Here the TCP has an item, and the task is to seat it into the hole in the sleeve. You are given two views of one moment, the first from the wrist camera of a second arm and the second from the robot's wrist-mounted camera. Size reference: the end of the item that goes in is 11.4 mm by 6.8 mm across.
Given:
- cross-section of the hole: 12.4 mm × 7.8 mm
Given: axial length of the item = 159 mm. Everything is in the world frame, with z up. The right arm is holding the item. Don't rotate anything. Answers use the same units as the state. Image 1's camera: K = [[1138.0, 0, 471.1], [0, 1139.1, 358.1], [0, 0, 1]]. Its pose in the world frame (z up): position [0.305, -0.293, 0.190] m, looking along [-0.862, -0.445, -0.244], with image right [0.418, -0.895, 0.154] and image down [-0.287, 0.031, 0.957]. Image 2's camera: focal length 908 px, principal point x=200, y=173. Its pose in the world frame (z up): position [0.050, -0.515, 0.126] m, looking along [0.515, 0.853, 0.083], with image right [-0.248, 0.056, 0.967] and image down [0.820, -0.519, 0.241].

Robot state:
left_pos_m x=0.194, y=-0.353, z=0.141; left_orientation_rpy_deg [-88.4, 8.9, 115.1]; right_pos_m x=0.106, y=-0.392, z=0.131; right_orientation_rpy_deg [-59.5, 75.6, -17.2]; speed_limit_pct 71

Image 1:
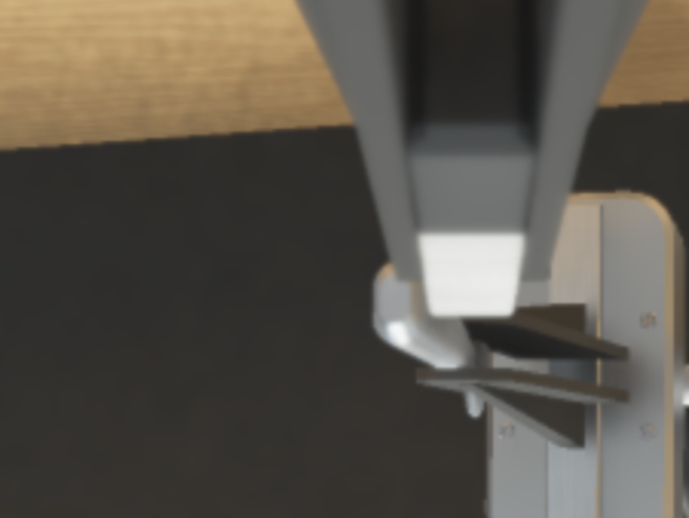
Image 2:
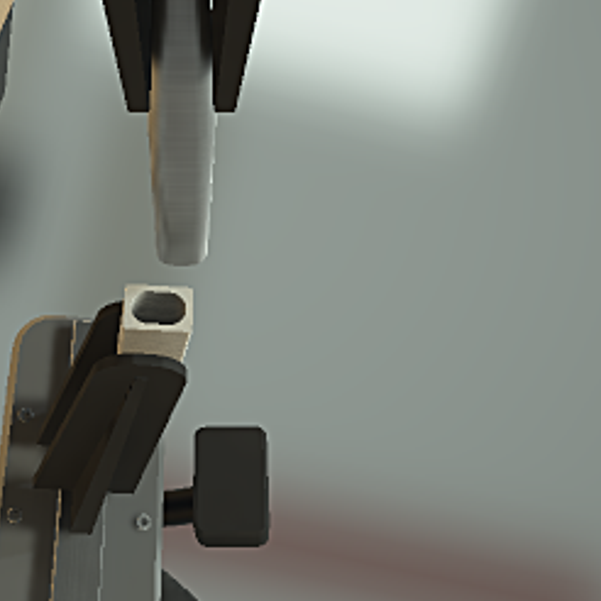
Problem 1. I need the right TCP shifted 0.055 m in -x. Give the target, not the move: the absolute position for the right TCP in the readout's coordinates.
x=0.051, y=-0.392, z=0.131
